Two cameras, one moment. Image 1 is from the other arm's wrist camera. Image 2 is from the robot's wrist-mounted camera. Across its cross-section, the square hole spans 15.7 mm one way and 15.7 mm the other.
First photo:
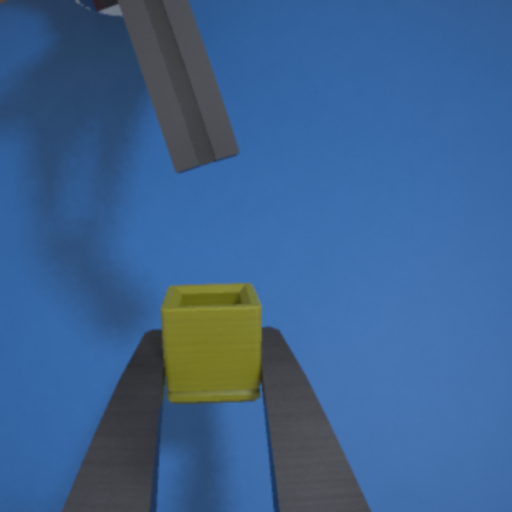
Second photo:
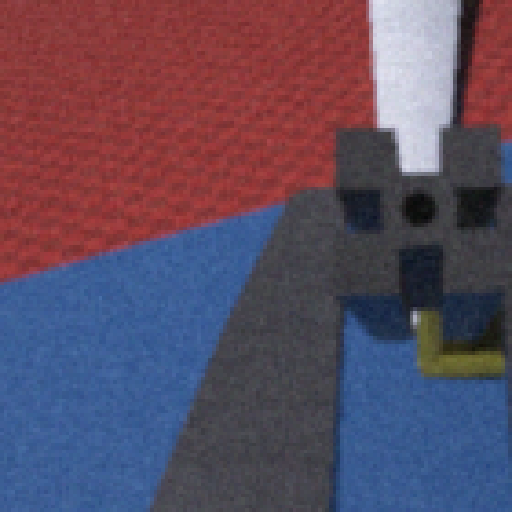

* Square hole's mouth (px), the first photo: (210, 294)
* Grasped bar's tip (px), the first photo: (207, 163)
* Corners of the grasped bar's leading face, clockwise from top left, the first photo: (175, 172), (240, 152), (235, 156), (179, 173)
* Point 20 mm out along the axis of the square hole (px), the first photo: (208, 215)
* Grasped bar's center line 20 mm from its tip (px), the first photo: (182, 87)
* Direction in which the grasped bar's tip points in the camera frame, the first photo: [0.30, 0.88, 0.36]
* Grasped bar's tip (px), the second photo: (425, 289)
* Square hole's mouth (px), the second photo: (480, 307)
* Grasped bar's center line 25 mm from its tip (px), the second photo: (423, 266)
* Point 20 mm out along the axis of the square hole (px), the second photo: (449, 297)
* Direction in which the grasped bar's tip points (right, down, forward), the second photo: [-0.03, 0.17, 0.98]
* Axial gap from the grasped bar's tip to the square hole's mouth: 0.0327 m
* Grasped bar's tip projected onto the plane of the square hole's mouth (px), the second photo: (480, 307)
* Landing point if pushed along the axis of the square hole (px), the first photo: (210, 294)
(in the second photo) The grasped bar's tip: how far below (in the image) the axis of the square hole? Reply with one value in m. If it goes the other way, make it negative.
0.0000
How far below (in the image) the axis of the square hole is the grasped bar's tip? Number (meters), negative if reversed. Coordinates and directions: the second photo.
0.0000
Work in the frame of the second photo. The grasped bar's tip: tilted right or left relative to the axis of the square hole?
Left
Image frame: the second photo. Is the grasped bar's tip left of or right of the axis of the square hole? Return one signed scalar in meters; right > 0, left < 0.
0.0000
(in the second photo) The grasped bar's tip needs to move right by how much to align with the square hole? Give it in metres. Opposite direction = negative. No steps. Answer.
0.0000
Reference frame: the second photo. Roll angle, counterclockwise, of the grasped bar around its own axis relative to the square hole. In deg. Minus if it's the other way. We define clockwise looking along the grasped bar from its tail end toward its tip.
0
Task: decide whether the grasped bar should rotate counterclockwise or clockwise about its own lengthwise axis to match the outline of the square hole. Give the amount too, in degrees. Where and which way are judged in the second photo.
0 degrees
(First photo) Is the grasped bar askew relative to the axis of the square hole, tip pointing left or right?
Right
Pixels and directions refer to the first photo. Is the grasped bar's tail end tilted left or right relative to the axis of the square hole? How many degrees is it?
16 degrees left
